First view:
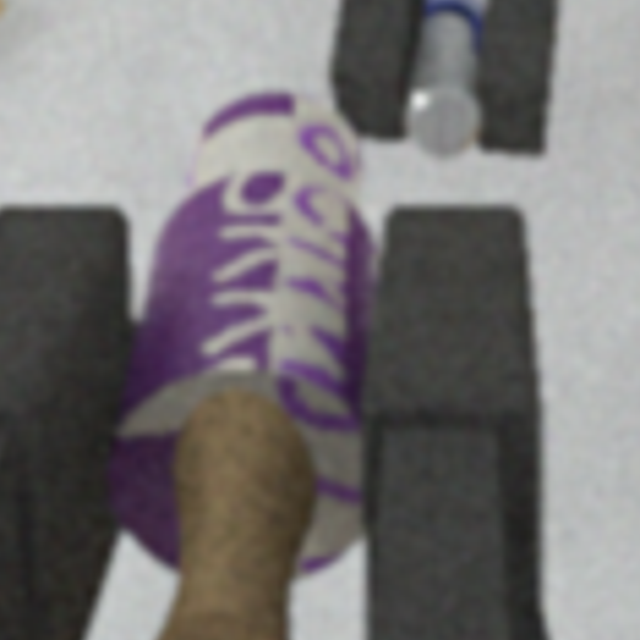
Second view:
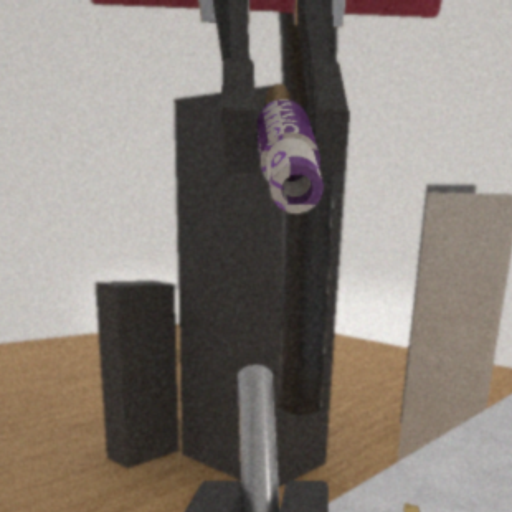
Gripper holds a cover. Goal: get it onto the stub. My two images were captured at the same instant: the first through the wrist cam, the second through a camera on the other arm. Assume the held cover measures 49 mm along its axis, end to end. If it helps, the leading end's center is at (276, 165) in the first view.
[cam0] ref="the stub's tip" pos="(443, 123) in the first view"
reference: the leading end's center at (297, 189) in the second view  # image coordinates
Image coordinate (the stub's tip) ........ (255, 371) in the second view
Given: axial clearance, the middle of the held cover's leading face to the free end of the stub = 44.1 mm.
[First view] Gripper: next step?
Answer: Swing the cover's rear end 2.5° left and 19.0° up in the image, pivoting on its leading end. Shift the cover 11.7 mm right and 4.9 mm down in the image. Then guide it straight on.

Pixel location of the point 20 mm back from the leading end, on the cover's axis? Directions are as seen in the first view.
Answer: (260, 334)

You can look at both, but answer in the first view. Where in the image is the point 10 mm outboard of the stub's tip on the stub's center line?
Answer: (442, 143)

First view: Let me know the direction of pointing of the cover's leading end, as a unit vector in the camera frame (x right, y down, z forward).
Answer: [-0.04, -0.39, 0.92]

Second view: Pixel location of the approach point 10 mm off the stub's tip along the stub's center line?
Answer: (253, 329)

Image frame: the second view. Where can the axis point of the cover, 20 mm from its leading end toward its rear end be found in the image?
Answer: (288, 150)

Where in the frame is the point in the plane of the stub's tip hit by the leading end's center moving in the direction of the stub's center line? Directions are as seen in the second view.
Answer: (311, 358)

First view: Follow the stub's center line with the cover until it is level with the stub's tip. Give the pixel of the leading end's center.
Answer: (322, 73)
